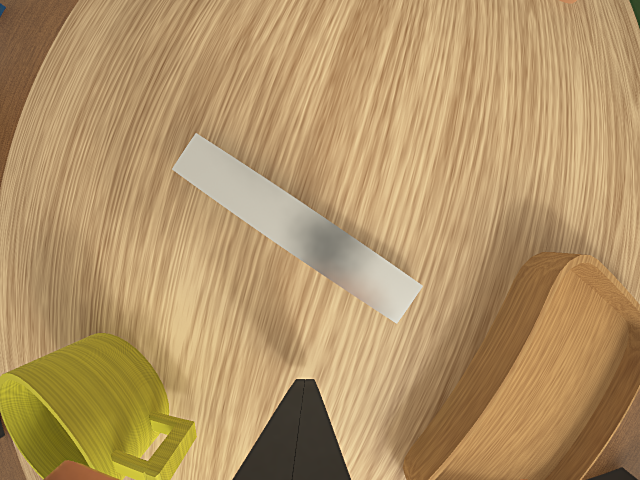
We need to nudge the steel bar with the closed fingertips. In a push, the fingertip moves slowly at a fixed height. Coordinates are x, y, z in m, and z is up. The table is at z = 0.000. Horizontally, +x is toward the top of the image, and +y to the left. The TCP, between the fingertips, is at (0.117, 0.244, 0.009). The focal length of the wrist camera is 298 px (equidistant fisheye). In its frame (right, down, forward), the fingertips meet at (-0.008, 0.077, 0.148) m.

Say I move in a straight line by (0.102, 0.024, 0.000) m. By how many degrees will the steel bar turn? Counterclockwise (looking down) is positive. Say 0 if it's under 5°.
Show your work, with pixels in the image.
The push goes from (305, 382) to (255, 190).
In the image, it goes mostly up.
The center of mass is at (293, 225).
The push's line passes left of the center of mass.
Pushing up, left of the center of mass, turns it clockwise.
Answer: -15

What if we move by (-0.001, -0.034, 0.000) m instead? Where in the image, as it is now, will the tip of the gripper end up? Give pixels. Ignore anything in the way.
(368, 383)
